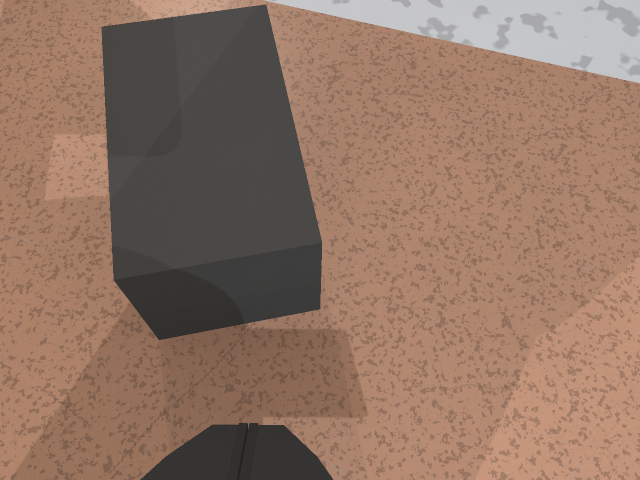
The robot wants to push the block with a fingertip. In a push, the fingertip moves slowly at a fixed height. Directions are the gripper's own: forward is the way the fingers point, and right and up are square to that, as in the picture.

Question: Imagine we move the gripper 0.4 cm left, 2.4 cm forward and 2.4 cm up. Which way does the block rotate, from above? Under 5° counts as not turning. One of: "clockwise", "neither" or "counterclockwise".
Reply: neither

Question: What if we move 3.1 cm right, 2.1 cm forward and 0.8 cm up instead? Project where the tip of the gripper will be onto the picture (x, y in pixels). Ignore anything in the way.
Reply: [427, 341]
